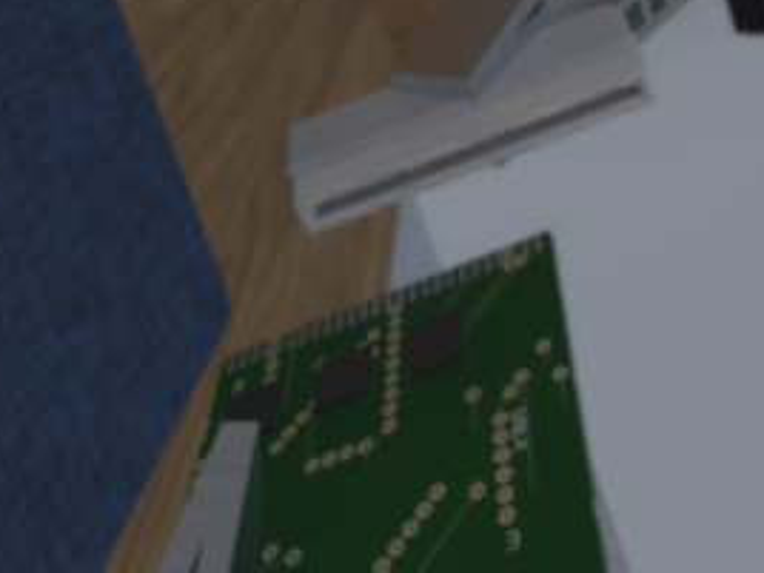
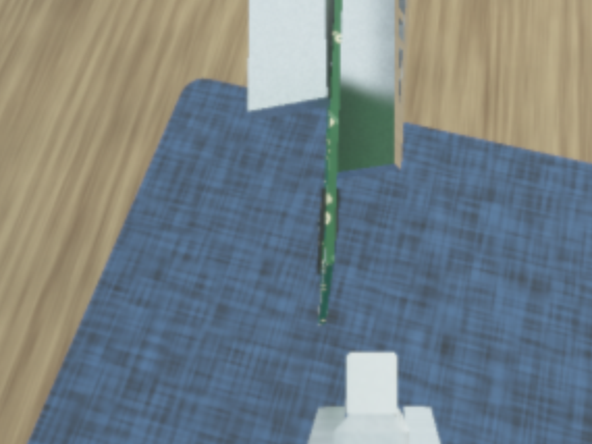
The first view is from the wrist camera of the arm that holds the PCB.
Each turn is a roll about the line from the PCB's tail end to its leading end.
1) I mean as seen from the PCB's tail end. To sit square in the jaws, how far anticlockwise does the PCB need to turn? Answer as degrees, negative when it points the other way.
-27
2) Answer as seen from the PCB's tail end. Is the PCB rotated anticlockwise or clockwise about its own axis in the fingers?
anticlockwise
